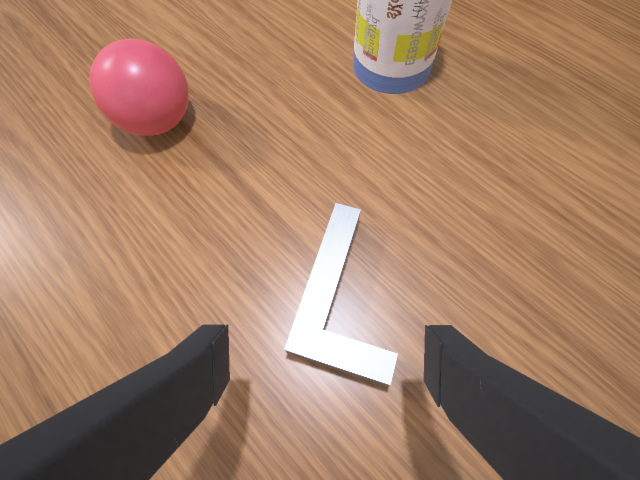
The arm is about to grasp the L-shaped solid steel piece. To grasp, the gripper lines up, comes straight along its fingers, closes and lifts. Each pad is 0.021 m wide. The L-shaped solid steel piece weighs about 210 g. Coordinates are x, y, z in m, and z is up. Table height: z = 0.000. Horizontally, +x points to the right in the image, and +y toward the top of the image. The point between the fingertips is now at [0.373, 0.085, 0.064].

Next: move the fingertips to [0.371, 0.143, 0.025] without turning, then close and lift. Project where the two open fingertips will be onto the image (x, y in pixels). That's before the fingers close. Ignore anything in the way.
[253, 248] and [389, 248]

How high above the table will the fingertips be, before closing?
0.025 m

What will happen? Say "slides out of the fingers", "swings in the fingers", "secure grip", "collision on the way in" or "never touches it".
never touches it
